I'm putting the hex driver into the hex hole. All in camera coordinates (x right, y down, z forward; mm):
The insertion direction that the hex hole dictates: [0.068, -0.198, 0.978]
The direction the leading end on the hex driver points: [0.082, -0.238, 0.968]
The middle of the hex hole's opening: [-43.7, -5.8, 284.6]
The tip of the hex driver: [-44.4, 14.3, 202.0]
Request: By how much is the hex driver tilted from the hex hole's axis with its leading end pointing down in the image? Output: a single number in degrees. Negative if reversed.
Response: -2
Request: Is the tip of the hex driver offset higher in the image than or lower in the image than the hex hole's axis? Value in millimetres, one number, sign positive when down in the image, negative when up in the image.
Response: 3.2
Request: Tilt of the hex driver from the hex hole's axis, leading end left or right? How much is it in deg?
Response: 1° right
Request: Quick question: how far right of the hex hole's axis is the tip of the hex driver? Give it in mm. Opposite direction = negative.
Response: 5.0
